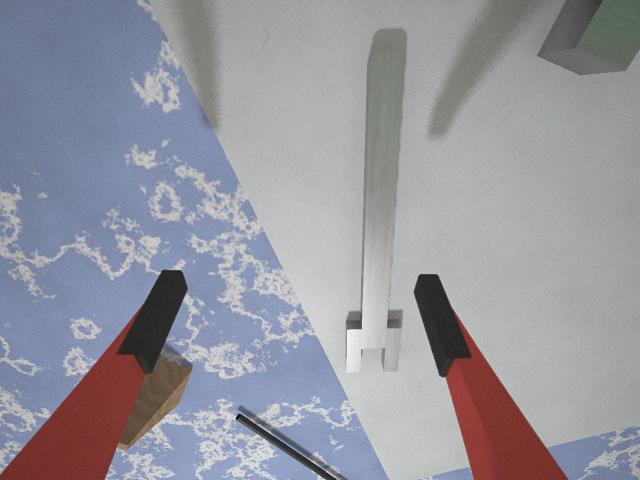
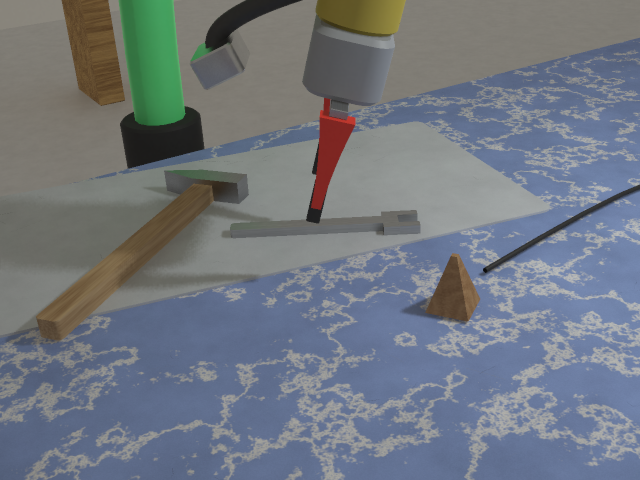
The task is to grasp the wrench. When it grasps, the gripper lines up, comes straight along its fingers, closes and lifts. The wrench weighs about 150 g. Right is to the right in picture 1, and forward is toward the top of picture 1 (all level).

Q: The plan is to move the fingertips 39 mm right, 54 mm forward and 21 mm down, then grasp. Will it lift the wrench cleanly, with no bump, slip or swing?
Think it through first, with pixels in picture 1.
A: Open fingertips: [297, 109] and [529, 116]
Their height above the table: 28 mm
Way in: clear.
Between the pads: nothing. They close 20 mm short of it.
Answer: No.
